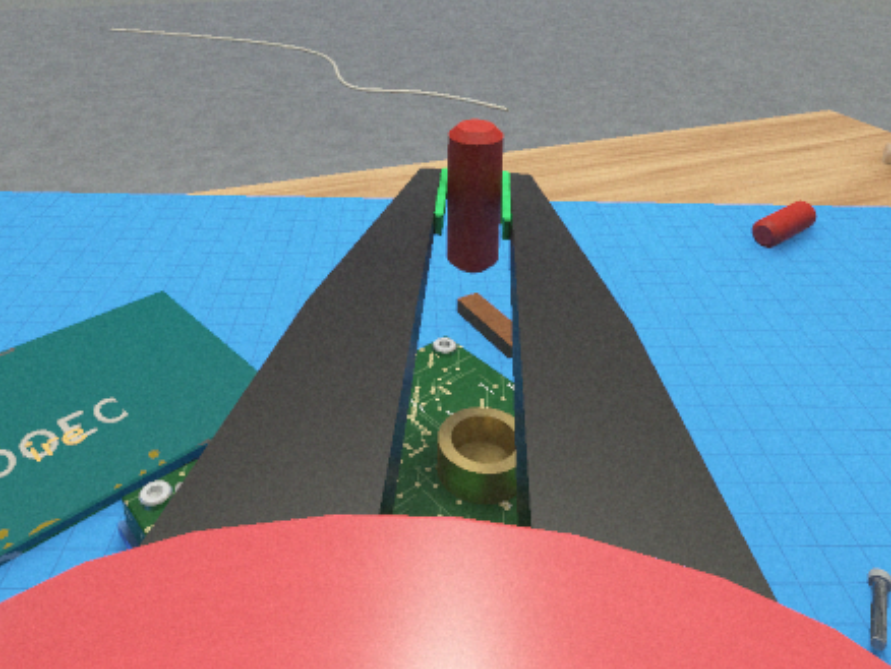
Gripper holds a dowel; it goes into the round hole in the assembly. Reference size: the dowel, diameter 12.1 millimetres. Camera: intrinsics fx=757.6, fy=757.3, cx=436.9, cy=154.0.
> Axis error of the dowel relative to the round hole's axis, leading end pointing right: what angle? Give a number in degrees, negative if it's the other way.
1.6

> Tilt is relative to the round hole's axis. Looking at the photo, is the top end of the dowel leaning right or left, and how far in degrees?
Left, 1.6°

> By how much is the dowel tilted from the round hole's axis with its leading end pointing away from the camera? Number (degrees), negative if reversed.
1.3

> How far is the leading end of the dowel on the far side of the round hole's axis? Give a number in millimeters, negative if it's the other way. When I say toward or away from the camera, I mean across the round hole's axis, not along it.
16.8

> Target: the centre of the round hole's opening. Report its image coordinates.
(484,438)

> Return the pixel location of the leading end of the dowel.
(472,264)

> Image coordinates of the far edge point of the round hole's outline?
(485,415)

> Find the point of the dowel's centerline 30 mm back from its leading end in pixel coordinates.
(475,145)

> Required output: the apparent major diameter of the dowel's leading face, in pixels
34 px

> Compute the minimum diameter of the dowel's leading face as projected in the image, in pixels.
18 px

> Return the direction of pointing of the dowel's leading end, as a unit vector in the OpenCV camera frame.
[-0.01, 0.92, 0.39]

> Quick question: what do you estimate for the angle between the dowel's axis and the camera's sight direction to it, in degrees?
58.9 deg

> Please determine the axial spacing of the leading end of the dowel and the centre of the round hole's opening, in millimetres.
36.0 mm

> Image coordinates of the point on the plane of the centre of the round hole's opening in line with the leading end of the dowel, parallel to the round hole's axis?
(464,388)
